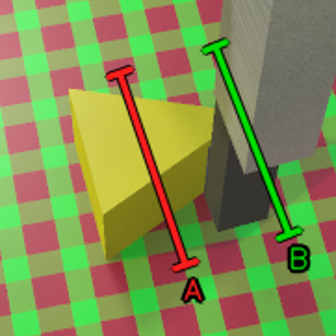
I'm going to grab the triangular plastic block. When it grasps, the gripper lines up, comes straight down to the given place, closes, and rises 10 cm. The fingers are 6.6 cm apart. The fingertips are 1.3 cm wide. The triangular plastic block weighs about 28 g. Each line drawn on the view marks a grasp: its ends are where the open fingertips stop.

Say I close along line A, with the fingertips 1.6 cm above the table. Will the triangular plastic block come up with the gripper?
Yes.
